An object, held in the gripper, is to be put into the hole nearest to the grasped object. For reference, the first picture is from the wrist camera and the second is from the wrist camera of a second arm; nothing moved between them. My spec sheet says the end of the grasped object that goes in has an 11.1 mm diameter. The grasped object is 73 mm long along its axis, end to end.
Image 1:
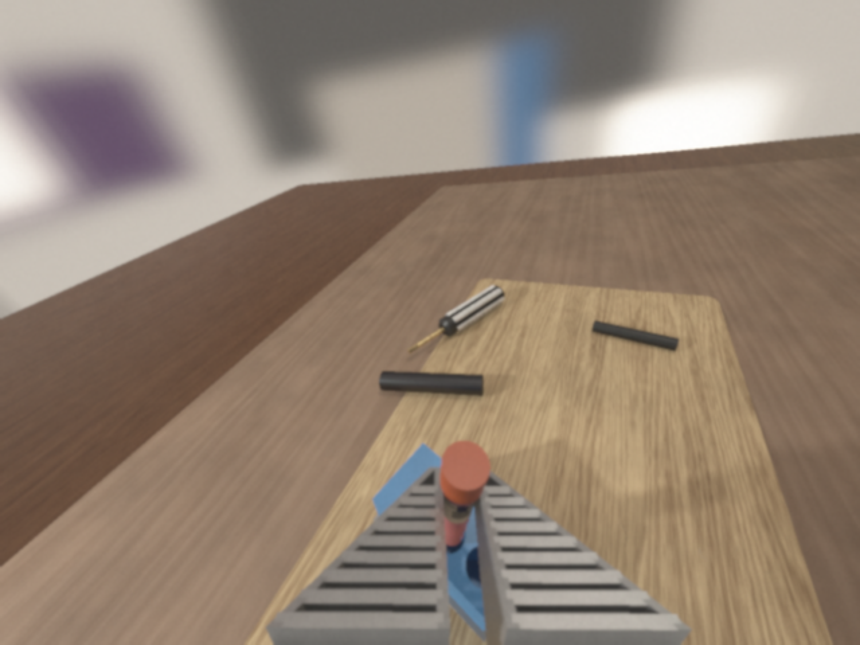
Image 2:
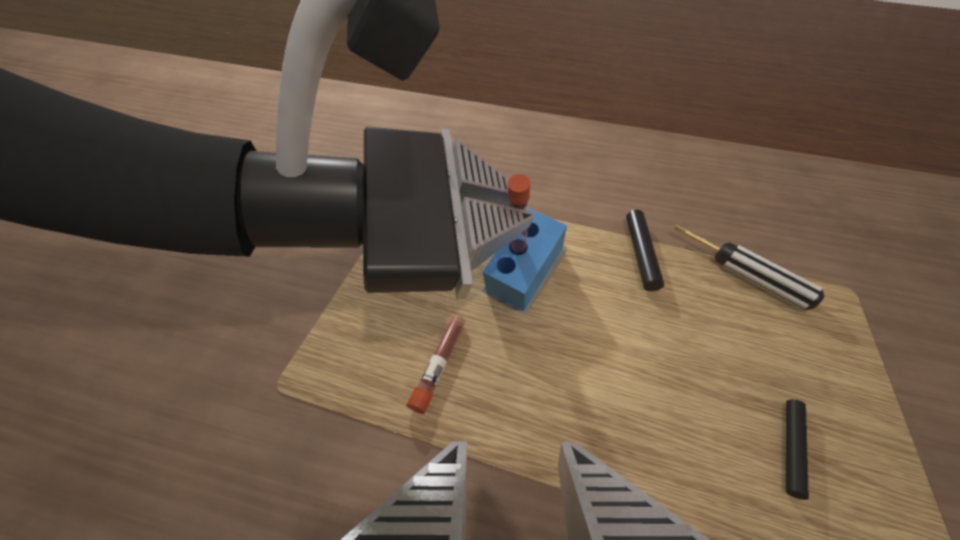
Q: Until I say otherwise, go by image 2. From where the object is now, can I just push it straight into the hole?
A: Yes. It's lined up and straight, so guide it straight in.
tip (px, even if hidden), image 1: [451, 530]
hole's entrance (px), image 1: [448, 533]
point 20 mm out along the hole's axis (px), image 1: [451, 520]
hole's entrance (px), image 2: [518, 247]
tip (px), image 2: [519, 246]
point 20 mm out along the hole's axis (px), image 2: [518, 232]
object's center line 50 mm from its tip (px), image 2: [518, 206]
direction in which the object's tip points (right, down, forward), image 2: [0.09, 0.45, 0.89]
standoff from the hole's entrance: 2.4 mm
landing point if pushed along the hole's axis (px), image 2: [519, 247]
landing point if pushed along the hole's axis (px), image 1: [450, 532]
